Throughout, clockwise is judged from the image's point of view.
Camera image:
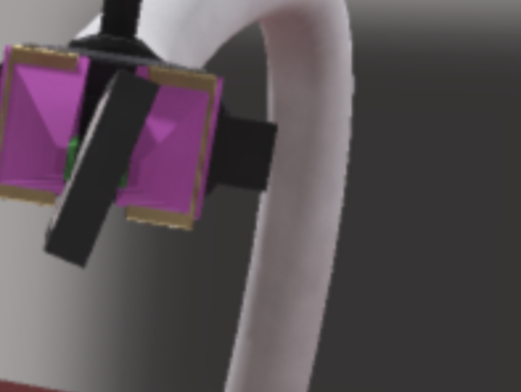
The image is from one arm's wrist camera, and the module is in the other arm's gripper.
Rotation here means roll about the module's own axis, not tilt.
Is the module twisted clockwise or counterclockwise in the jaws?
Clockwise
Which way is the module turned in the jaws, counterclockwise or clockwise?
Clockwise
